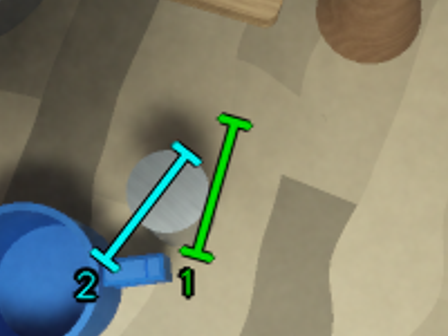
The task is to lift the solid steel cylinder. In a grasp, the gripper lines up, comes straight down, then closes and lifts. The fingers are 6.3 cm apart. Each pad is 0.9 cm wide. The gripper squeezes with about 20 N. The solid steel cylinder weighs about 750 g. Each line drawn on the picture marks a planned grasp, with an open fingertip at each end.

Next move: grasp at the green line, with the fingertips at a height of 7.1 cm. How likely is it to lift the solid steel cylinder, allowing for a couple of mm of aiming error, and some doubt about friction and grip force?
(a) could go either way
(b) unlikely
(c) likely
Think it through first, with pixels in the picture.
Open fingertips: [196, 254] and [234, 122]
Way in: clear.
The fingers overlap it by 2.7 cm from their tips.
They only catch its edge, so the first finger pushes it aside.
Answer: b
